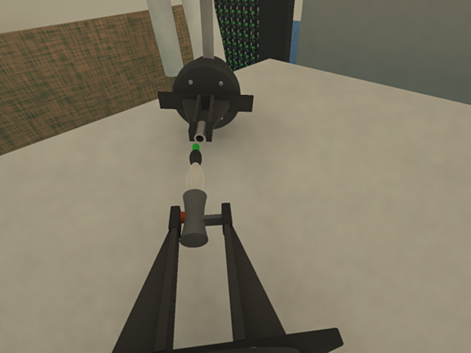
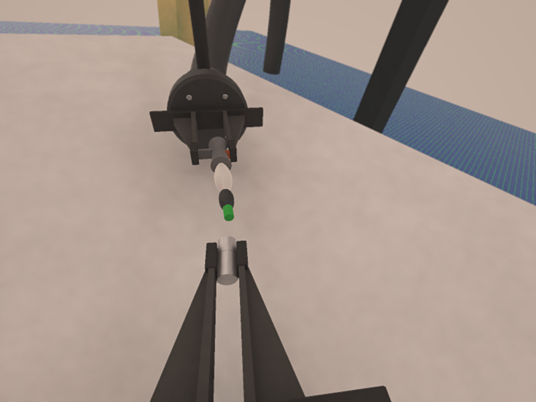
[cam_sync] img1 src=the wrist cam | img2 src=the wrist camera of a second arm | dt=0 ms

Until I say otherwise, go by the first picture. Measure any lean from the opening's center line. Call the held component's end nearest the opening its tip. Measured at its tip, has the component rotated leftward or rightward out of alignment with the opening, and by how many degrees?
Leftward, 6°

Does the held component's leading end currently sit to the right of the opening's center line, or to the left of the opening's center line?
Left
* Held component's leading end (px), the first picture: (195, 146)
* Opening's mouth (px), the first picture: (199, 138)
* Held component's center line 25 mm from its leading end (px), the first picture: (195, 165)
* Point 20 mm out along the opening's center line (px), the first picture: (197, 151)
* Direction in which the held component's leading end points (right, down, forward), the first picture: [-0.12, -0.70, 0.71]
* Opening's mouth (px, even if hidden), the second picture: (227, 241)
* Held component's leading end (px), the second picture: (229, 217)
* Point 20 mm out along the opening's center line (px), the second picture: (227, 216)
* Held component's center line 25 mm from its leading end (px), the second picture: (225, 192)
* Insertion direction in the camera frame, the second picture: [0.12, 0.67, -0.73]
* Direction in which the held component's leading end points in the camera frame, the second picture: [0.22, 0.65, -0.73]
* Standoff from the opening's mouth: 16 mm
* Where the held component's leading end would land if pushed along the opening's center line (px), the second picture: (229, 238)
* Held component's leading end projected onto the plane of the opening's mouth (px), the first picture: (197, 135)
